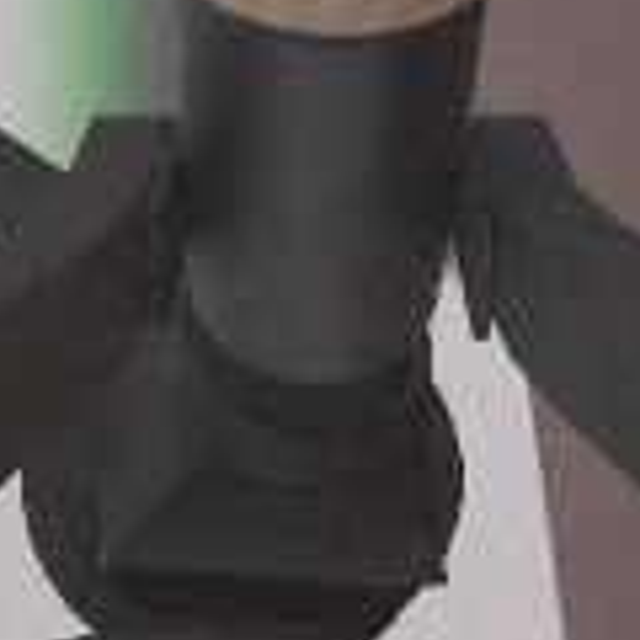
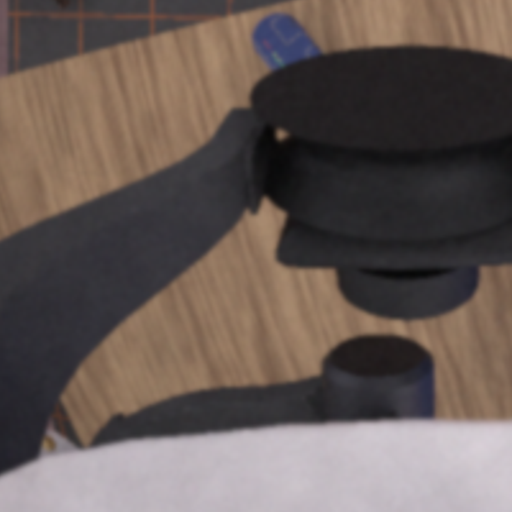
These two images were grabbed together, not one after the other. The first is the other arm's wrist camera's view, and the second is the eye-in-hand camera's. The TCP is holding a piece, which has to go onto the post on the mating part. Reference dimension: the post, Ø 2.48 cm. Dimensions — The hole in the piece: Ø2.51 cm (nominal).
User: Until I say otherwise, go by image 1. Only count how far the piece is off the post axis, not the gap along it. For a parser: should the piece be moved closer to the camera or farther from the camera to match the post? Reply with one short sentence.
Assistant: It should be moved closer to the camera.

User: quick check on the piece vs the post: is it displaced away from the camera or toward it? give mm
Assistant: away from the camera, 7.2 mm

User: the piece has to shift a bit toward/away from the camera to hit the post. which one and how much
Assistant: toward, 7.2 mm

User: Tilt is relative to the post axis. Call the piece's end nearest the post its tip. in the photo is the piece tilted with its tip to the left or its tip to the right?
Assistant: right

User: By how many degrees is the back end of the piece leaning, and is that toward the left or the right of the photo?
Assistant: 13°, toward the left.
